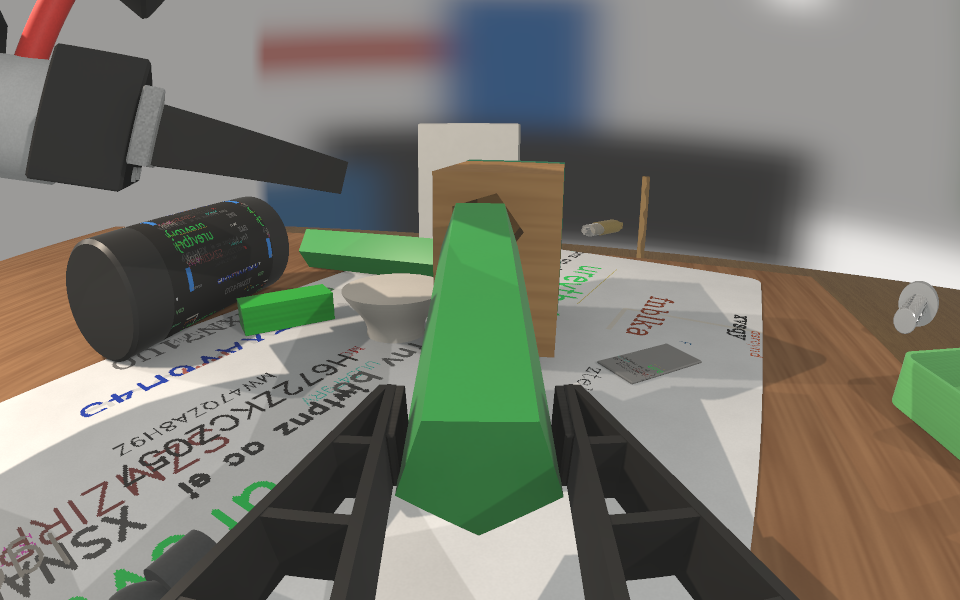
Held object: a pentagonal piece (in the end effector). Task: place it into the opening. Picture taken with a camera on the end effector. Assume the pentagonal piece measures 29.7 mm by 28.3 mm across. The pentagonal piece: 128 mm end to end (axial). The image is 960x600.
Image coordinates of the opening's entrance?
(483, 230)

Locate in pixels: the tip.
(479, 234)

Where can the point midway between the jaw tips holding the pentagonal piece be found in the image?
(479, 411)

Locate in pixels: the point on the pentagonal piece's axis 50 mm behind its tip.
(479, 288)

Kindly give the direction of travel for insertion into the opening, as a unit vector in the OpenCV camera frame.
[0.16, -0.31, 0.94]

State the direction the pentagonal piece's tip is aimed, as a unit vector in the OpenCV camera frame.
[0.00, -0.43, 0.90]

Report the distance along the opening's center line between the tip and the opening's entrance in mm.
Hard to tell when looking along the axis: roughly 0 to 19 mm. A side view would settle it.

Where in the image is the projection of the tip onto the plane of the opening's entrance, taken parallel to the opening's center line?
(483, 229)

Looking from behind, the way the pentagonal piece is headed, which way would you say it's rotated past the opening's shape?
Clockwise.

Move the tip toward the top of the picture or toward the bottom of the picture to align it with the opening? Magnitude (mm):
Down, 0.3 mm

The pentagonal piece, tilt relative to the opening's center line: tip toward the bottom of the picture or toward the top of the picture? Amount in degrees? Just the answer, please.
Up, 7°

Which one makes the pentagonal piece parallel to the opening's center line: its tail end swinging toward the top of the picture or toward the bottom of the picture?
Up

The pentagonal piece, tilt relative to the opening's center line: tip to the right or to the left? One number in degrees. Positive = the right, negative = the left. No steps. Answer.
-9

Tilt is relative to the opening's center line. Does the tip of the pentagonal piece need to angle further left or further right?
Further right
